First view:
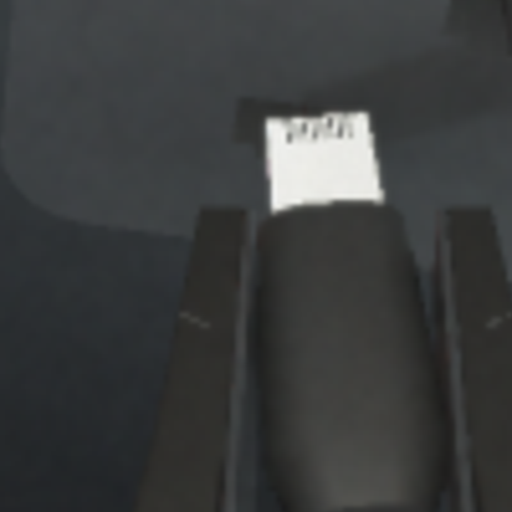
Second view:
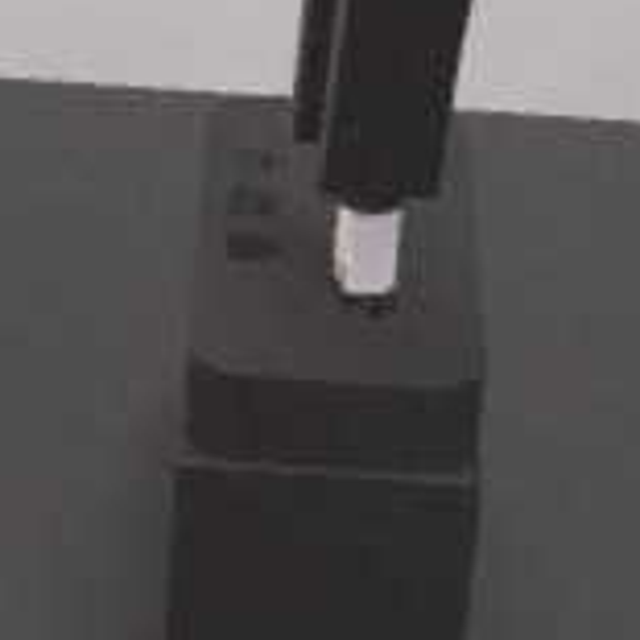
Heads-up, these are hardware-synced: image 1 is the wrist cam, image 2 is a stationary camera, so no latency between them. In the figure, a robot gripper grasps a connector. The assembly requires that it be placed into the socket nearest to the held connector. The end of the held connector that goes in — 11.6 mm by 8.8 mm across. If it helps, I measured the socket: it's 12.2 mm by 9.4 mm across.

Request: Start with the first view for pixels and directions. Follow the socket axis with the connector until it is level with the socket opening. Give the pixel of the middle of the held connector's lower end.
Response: (316, 125)
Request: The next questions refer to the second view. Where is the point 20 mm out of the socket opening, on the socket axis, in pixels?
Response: (373, 195)
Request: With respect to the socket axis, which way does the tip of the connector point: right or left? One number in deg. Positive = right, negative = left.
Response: 1
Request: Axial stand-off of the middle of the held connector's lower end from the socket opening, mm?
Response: 1.9 mm
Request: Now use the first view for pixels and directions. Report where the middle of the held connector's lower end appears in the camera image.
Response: (316, 136)
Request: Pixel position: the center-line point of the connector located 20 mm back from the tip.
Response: (334, 273)
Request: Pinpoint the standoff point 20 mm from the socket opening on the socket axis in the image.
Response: (280, 259)
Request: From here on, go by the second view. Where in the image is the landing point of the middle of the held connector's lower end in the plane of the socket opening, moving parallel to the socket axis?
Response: (358, 293)
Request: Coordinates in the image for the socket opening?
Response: (363, 302)
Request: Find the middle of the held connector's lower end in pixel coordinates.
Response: (359, 283)
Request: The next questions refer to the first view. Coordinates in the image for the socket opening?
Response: (285, 126)
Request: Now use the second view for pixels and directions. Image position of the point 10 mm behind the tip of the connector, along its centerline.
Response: (363, 228)
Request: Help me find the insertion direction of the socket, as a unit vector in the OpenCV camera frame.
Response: [-0.04, 0.88, 0.48]
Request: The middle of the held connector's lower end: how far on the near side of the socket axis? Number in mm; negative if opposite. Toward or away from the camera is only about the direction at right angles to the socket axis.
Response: -3.6
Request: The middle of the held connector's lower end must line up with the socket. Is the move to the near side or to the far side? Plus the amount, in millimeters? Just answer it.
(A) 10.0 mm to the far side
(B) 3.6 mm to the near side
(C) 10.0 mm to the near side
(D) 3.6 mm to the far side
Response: B
